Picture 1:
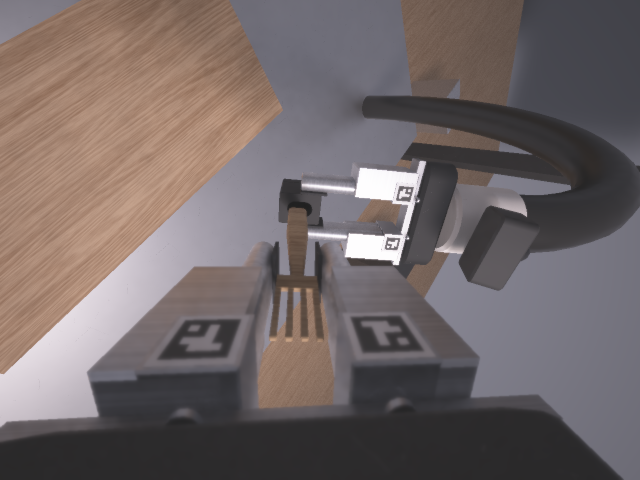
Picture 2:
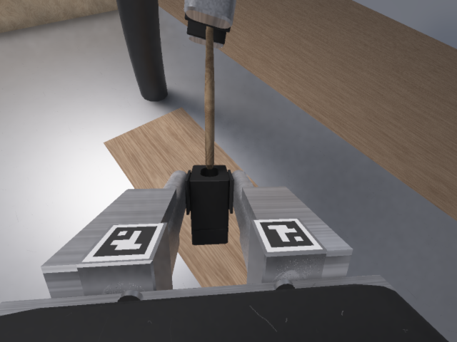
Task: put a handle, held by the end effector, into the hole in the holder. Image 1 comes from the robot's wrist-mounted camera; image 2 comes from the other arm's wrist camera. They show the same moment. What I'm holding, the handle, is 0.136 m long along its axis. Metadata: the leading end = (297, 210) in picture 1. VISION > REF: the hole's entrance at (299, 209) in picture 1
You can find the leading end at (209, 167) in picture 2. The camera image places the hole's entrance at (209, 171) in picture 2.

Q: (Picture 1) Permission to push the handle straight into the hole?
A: Yes. It's lined up and straight, so slide it straight in.

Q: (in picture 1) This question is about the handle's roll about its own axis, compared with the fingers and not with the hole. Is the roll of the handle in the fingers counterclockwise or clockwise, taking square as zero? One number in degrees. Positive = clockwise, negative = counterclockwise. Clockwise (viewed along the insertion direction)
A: +3
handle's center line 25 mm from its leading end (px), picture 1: (297, 221)
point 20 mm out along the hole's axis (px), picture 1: (299, 217)
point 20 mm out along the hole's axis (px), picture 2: (209, 144)
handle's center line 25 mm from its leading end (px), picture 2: (209, 132)
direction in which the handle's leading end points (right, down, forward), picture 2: [-0.03, 0.95, 0.33]
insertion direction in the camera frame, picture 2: [-0.03, 0.94, 0.33]
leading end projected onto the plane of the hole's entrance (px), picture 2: (209, 170)
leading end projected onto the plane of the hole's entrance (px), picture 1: (297, 209)
